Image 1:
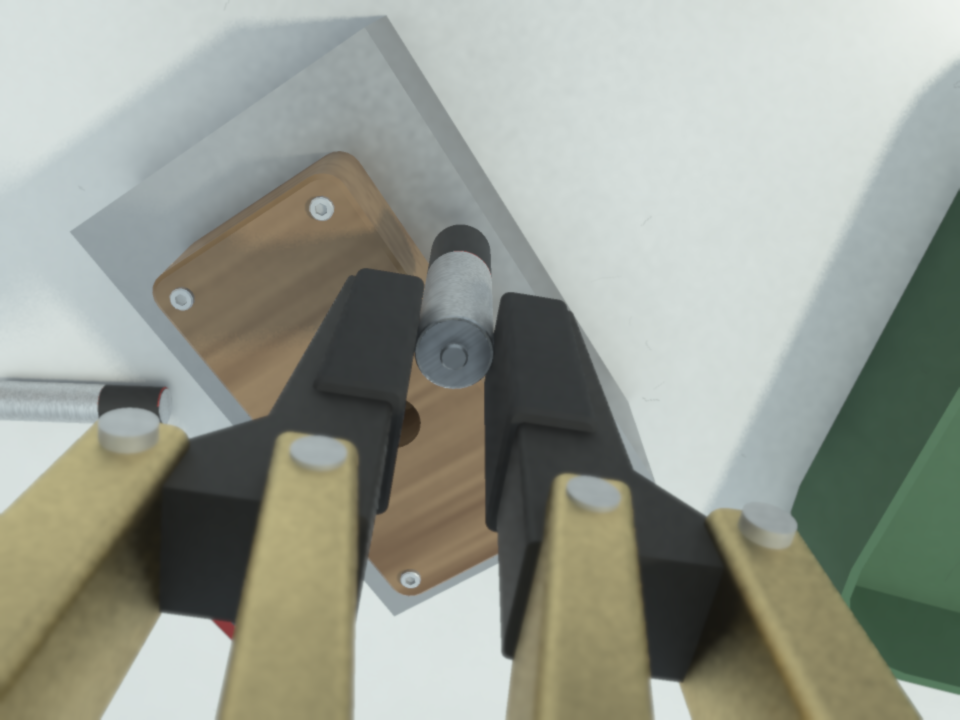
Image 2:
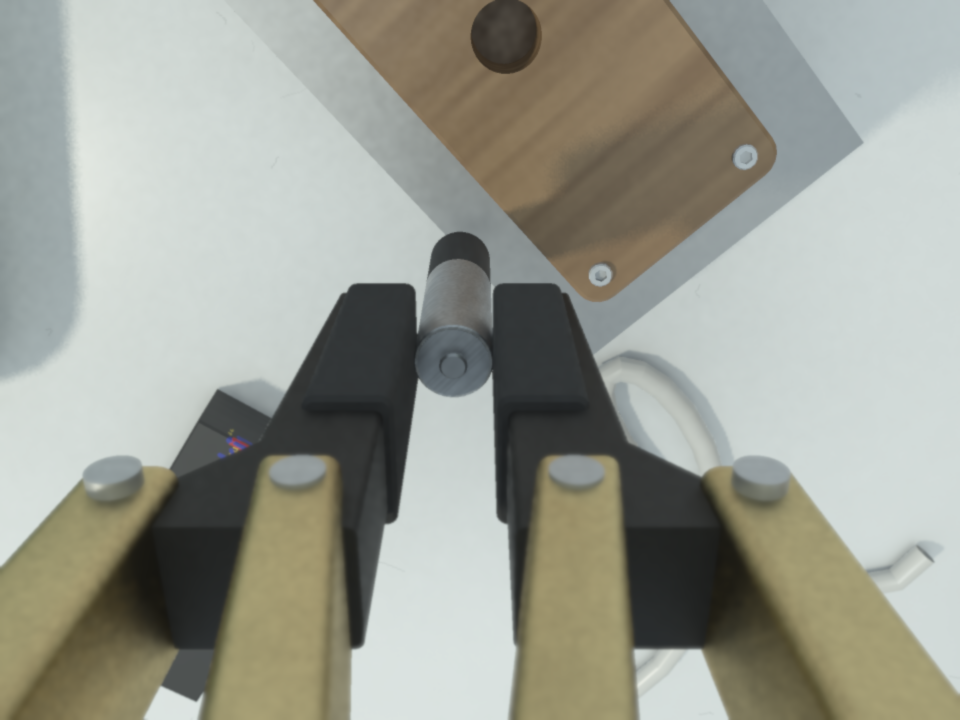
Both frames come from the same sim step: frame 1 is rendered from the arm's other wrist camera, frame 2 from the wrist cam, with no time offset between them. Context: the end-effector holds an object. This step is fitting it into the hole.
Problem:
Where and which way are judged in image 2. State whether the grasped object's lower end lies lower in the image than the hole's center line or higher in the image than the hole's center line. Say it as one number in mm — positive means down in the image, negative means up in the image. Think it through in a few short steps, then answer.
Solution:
Tip at (460, 259), hole at (506, 36)
Gap along the axis ≈ 2.1 mm
Pushed straight in, it lands at (460, 256)
Its miss has a component of 218.8 px down in the image
Scale that way ≈ 5.93 px/mm
Offset = 218.8 / 5.93 = 36.9 mm
Final answer: 36.9

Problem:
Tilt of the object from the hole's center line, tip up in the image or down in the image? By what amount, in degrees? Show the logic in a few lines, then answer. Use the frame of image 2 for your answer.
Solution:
Tip at (460, 259)
30 mm back along its center line: (456, 323)
If it were straight, that would be at (456, 323)
The difference has a component of 0.0 px down in the image
At about 6.38 px/mm, that's 0.0 / 6.38 = 0.0 mm
Its rear end leans asin(0.0 / 30) = 0° that way
Final answer: 0°
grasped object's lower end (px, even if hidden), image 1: (460, 252)
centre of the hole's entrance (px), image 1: (391, 422)
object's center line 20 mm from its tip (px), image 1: (458, 291)
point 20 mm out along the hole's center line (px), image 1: (380, 477)
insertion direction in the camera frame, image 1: [0.00, -0.41, 0.91]
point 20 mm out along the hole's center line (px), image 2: (510, 47)
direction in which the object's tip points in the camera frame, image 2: [0.00, -0.41, 0.91]
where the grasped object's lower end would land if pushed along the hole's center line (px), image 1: (461, 249)

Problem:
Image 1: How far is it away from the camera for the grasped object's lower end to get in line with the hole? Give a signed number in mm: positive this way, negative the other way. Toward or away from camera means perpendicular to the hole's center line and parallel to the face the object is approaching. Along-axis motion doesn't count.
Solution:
36.8

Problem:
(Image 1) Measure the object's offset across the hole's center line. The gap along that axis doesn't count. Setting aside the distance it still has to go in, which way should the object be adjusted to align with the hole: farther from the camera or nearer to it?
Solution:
Farther
